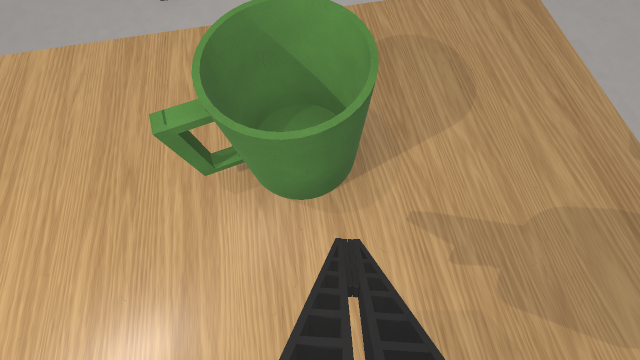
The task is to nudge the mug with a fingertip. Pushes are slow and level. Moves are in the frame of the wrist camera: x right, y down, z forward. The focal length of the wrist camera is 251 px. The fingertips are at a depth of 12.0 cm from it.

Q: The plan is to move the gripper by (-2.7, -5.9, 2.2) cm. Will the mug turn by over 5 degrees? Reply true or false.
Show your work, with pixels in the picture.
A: The push goes from (347, 243) to (296, 128).
In the picture, it goes mostly up.
The center of mass is at (288, 124). Projected to the push's height, it's at (284, 109).
The push's line passes through the center of mass.
Pushing up, through the center of mass, slides it with almost no turn.
Answer: false

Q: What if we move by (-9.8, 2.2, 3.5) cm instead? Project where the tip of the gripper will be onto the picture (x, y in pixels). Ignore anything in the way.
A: (182, 263)

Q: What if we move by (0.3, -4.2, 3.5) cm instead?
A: (345, 160)

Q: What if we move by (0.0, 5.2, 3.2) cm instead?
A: (341, 316)
